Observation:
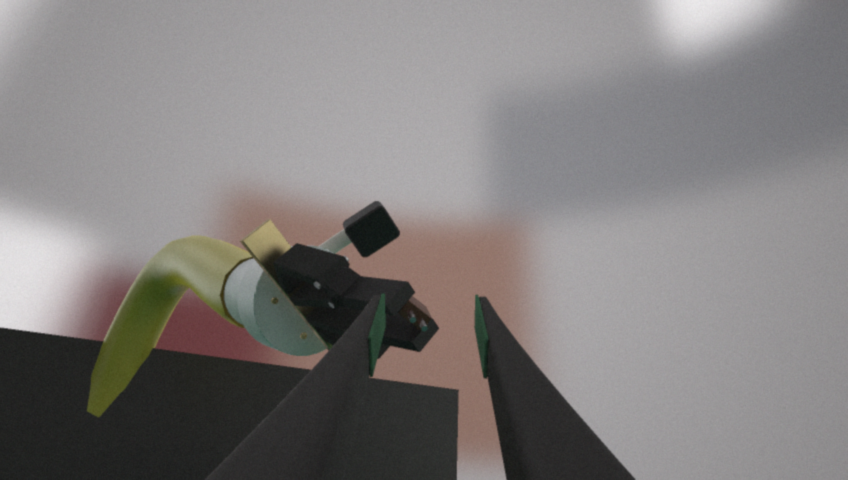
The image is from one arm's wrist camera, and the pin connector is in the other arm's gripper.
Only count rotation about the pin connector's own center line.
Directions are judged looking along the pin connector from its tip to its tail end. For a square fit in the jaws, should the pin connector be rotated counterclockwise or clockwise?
clockwise

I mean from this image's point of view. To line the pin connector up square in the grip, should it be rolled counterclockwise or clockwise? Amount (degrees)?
clockwise, 16°

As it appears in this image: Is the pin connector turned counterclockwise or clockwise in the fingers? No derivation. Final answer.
counterclockwise

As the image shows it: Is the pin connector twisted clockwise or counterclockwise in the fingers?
counterclockwise
